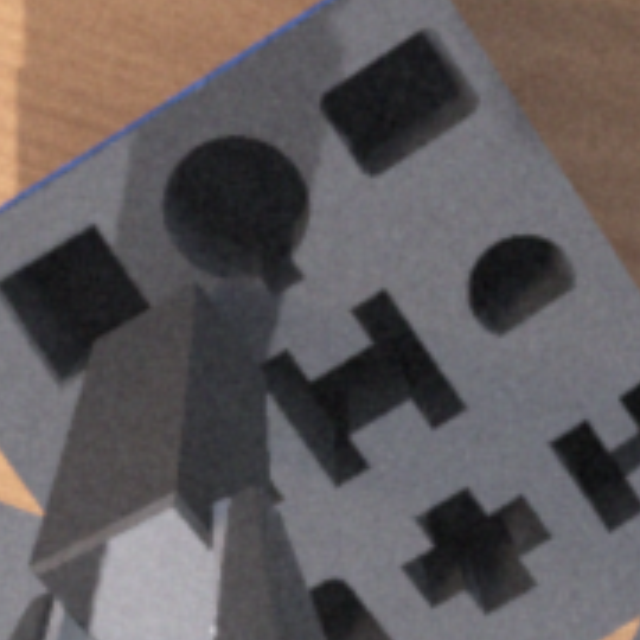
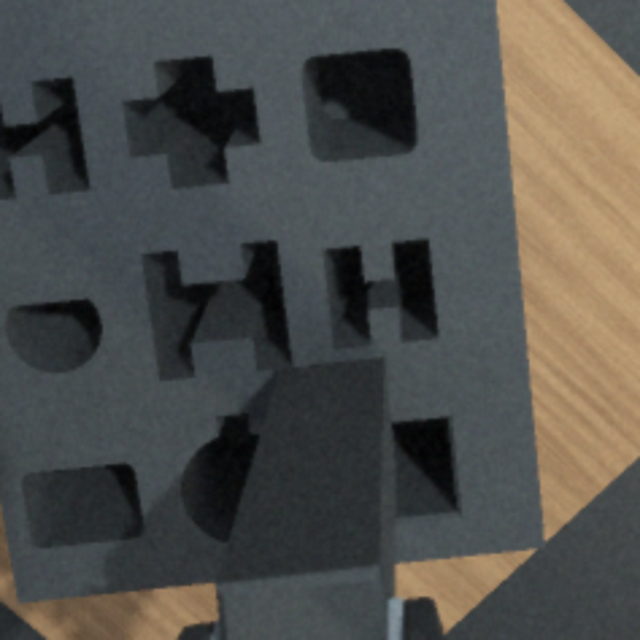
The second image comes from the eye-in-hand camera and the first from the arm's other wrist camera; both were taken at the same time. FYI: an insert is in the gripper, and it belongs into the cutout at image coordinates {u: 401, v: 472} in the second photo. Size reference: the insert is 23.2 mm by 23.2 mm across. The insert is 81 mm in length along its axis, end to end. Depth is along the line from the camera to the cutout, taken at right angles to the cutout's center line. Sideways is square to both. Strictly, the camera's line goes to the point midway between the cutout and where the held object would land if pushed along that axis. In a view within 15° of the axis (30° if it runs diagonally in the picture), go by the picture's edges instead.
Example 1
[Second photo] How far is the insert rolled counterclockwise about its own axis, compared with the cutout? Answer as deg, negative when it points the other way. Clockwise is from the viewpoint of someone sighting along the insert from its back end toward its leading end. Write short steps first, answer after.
Across its leading end, its midline runs from (292, 417) to (384, 406)
Matched to the cutout, that would run from (292, 417) to (384, 406)
So it's rolled about 0°
Answer: 0
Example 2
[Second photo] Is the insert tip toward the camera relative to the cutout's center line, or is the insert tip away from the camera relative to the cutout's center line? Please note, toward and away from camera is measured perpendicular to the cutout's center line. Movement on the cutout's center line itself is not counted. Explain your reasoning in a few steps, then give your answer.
The second photo: leading end at (338, 412), cutout at (401, 472)
The first photo: leading end at (180, 356), cutout at (77, 305)
Let g be the gap along the axis, d the offset away from the second photo's camera, and s the offset to the right in the second photo
s ≈ -14.9 mm
In the second photo it looks -12.5 mm out along the axis: 0.56 g + 0.83 d + 0.04 s = -12.5
In the first photo it looks -4.2 mm out along the axis: 0.31 g - 0.45 d + 0.84 s = -4.2
Solving: g = 3.0 mm, d = -16.4 mm
Answer: toward
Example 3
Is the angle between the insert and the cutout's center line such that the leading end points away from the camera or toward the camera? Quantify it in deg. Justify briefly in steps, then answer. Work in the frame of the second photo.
If it were straight, the insert would be seen about 31° from end-on
It's seen about 23° from end-on
Its back end leans 31 - 23 = 8° toward the camera, so its leading end points away from the camera
Answer: 8° away
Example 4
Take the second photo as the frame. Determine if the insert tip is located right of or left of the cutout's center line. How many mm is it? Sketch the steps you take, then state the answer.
Leading end at (338, 412), cutout at (401, 472)
Gap along the axis ≈ 3.1 mm
Pushed straight in, it lands at (339, 404)
Its miss has a component of 65.0 px left
Scale that way ≈ 4.37 px/mm
Offset = 65.0 / 4.37 = 14.9 mm
Answer: 14.9 mm left
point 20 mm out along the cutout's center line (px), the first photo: (56, 331)
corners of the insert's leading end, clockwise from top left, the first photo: (104, 340), (195, 287), (256, 370), (166, 422)
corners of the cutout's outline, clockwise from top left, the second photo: (343, 430), (447, 419), (457, 514), (355, 525)
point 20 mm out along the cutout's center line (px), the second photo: (401, 532)
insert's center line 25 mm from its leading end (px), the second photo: (331, 466)
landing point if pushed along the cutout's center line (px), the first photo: (182, 351)
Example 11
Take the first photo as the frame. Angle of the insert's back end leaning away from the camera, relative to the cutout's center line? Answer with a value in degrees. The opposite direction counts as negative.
5
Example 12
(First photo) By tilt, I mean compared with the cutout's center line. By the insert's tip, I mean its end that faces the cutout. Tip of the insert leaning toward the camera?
Yes
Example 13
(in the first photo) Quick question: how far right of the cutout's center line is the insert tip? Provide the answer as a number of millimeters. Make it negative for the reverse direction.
22.0
